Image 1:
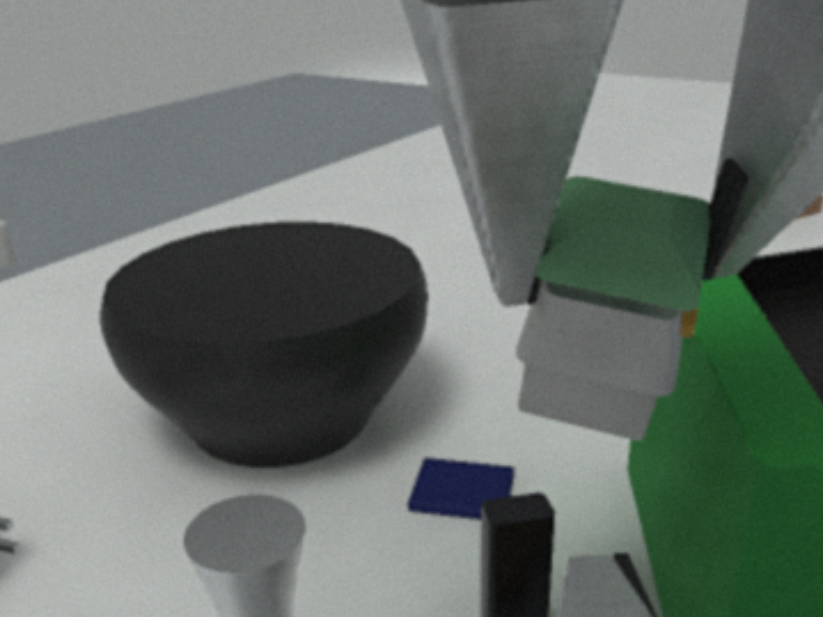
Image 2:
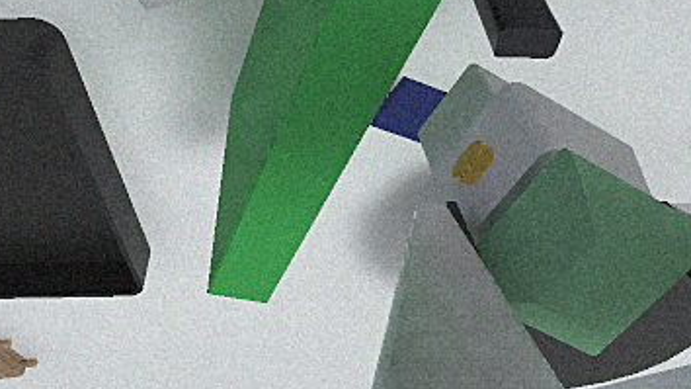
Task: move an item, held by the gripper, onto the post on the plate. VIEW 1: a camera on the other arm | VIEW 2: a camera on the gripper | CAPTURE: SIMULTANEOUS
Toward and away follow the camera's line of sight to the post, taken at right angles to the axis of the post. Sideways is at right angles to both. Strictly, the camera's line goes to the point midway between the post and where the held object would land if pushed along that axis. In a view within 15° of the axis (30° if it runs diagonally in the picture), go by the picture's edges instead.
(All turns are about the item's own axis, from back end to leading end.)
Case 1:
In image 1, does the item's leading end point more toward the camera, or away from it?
away

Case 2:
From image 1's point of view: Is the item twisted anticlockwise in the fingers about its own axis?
no

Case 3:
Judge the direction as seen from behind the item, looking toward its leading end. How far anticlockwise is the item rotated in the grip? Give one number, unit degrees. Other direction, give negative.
-30.3

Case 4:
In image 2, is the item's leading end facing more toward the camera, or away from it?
away
